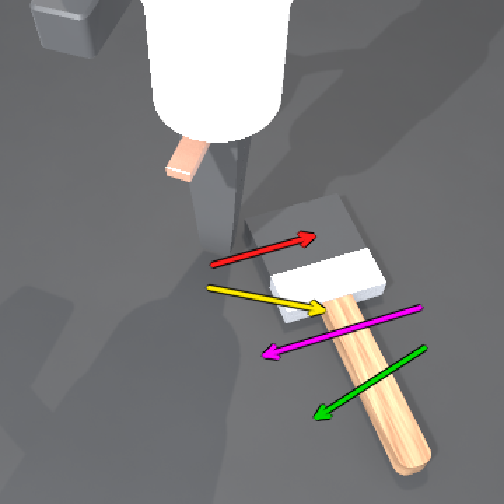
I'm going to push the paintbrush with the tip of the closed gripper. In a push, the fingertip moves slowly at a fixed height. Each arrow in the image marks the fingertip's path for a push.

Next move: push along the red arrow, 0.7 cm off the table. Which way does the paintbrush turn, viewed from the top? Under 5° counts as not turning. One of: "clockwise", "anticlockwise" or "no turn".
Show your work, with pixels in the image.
The push goes from [212, 265] to [312, 236].
In the image, it goes mostly right.
The center of mass is at [332, 296].
The push's line passes above the center of mass.
Pushing right, above the center of mass, turns it clockwise.
Answer: clockwise
